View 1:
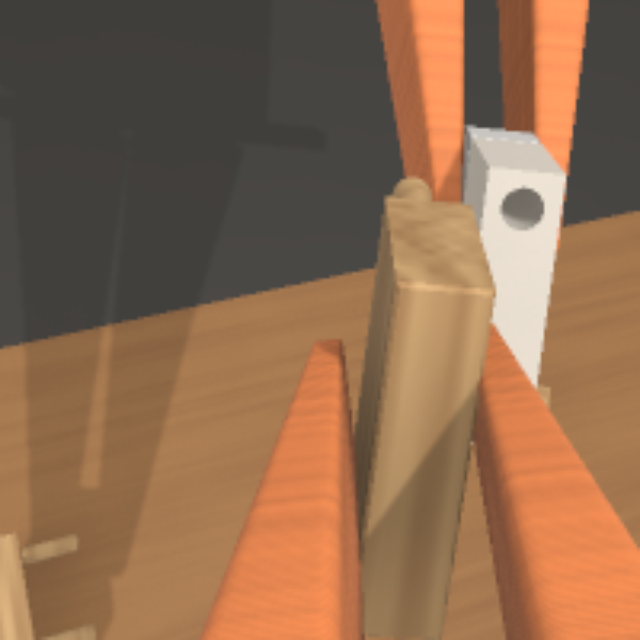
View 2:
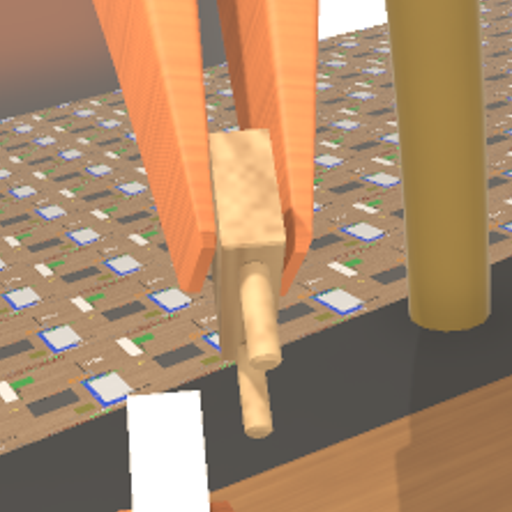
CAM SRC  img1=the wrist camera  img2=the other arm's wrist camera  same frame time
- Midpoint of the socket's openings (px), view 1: (508, 309)
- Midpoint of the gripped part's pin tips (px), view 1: (397, 292)
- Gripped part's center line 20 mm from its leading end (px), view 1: (408, 378)
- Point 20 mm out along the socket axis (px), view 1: (537, 374)
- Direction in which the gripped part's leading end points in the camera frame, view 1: [-0.08, -0.25, 0.97]
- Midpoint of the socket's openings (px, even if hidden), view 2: (168, 428)
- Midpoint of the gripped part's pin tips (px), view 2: (262, 402)
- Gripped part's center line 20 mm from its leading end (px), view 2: (247, 285)
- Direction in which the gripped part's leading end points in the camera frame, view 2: [0.07, 0.86, -0.50]
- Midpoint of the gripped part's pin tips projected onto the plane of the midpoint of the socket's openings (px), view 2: (264, 417)
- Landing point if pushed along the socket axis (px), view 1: (396, 286)

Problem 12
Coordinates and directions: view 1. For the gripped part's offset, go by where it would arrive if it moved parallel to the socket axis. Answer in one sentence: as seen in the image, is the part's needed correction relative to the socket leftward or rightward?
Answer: Its needed correction is rightward.

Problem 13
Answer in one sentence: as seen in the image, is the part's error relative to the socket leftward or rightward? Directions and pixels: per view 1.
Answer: Its error is leftward.

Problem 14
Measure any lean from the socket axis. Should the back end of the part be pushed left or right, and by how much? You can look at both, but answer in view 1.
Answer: Right, 3°

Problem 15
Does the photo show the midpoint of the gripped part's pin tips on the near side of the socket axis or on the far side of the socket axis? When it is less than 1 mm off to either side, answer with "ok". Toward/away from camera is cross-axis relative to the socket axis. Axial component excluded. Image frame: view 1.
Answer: Near side

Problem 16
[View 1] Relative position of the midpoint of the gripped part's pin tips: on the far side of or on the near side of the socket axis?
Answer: Near side

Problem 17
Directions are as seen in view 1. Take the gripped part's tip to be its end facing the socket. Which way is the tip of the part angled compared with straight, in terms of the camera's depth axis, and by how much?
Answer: Toward the camera, 6°

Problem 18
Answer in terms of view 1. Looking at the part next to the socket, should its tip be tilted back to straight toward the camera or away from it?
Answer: Its tip should be tilted back away from the camera.

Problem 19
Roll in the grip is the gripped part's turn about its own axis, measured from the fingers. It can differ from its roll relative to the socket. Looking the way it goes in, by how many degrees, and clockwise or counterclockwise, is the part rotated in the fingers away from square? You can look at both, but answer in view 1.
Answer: It's rotated 12° clockwise away from square.

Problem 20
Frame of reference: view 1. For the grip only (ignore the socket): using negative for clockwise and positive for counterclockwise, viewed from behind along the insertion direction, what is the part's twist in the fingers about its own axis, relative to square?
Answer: -12°
